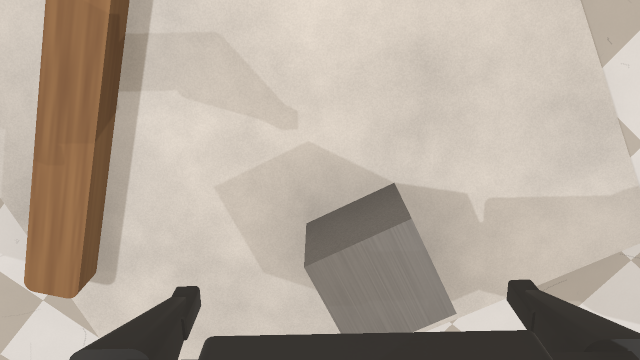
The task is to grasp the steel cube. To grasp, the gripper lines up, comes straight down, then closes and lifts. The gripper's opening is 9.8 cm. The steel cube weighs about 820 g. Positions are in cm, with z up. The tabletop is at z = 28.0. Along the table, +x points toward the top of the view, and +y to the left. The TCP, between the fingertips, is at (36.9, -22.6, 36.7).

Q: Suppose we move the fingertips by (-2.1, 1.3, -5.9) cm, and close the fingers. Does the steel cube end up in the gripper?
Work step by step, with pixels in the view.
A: Open fingertips: (202, 271) and (424, 267)
Their height above the table: 2.9 cm
Way in: a finger hits the steel cube at (436, 279).
Answer: No
